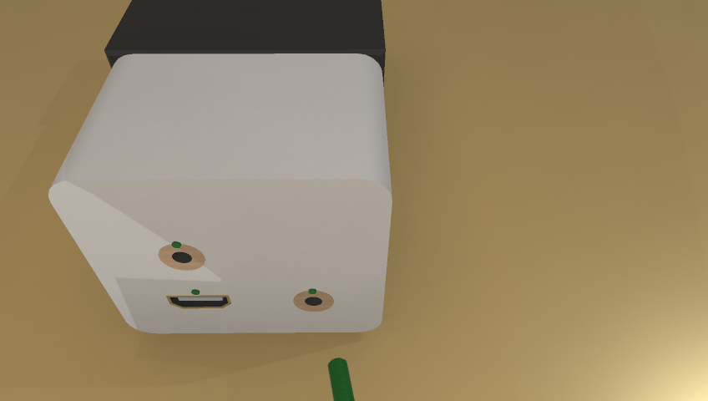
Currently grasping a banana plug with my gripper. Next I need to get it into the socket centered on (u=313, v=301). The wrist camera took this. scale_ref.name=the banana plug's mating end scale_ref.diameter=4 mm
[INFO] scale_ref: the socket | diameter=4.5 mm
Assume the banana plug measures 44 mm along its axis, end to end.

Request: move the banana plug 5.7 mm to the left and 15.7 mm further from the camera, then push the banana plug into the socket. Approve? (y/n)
No. Tilt the banana plug's tail end 10° to the left and 6° further from the camera, pivoting on its tip. Then make that move, and guide it straight in.
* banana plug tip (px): (336, 361)
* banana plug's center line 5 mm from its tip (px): (341, 384)
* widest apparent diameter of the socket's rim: 17 px
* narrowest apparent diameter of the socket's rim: 9 px
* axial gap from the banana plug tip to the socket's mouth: 23.3 mm
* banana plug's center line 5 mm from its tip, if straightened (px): (336, 385)
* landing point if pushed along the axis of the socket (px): (338, 266)
